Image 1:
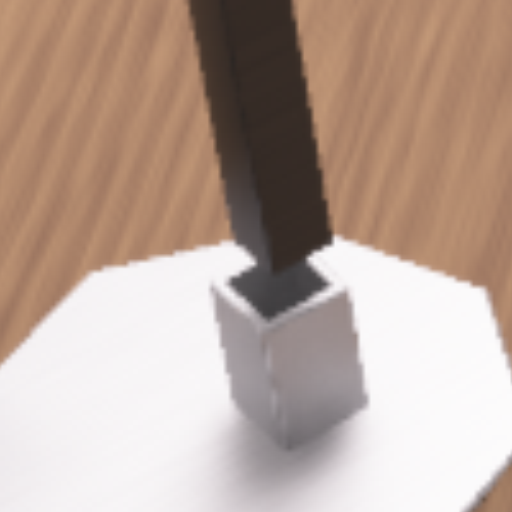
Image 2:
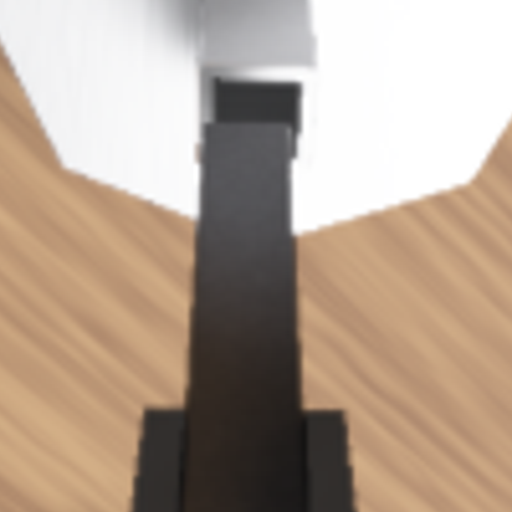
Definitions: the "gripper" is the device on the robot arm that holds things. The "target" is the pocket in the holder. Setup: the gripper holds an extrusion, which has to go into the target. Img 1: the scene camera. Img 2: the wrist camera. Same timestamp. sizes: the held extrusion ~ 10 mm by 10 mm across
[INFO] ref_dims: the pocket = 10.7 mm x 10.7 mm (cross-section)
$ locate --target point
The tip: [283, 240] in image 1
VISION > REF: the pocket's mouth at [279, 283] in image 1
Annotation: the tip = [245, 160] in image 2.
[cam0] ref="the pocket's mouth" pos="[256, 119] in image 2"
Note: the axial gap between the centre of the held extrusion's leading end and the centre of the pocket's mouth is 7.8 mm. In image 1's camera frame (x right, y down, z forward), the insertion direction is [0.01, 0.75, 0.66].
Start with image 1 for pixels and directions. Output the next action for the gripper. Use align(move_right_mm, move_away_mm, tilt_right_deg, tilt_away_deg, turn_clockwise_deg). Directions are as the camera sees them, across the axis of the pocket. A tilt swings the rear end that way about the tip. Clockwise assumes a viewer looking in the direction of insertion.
align(-1.5, 0.6, 0, 0, 1)
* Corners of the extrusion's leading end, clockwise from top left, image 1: [230, 239], [293, 205], [335, 242], [273, 276]
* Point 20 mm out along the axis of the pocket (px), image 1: [258, 171]
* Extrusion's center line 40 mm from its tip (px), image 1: [241, 7]
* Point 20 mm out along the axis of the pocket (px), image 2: [256, 209]
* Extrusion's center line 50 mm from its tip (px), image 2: [243, 457]
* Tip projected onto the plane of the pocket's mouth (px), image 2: [245, 127]
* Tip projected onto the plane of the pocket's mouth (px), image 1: [291, 284]
